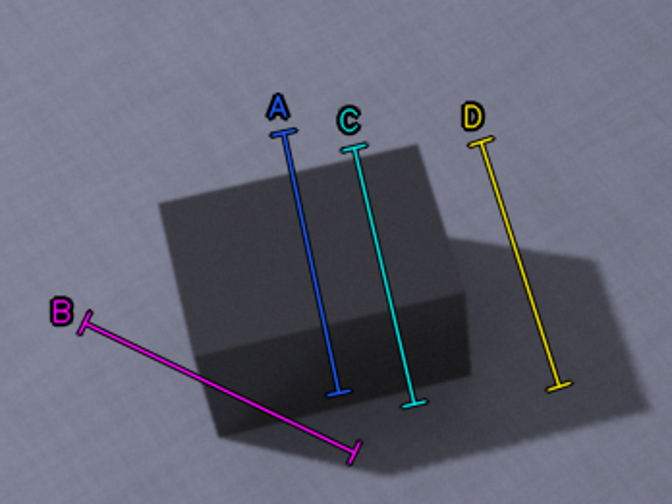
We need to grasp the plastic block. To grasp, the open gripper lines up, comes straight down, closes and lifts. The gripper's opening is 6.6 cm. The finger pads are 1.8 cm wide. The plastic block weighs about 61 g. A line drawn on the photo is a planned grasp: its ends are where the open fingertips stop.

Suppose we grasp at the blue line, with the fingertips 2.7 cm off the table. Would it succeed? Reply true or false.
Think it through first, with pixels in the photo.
Open fingertips: (283, 132) and (338, 393)
Way in: clear.
The fingers overlap it by 0.5 cm from their tips.
Width at the pads: 3.8 cm
Once gripped, the pads press on it head-on.
Weight: about 61 g
Center of mass: (317, 291), 0.0 cm horizontally from the middle of where it's gripped
The pads can hold that.
Answer: true
